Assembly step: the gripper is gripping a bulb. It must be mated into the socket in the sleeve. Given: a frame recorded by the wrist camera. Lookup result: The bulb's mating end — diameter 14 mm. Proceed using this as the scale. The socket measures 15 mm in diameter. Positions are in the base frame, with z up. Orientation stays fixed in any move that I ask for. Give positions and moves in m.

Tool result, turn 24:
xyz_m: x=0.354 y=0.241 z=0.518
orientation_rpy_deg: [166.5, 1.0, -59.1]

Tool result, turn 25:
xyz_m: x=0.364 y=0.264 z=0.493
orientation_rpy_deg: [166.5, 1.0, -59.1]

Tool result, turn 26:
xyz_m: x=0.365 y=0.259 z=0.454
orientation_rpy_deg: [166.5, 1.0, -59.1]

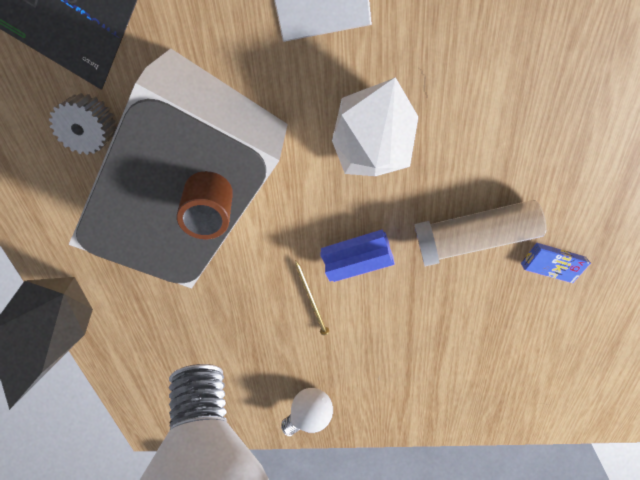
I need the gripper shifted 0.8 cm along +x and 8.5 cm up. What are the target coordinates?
x=0.373 y=0.259 z=0.539
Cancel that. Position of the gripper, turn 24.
x=0.354 y=0.241 z=0.518
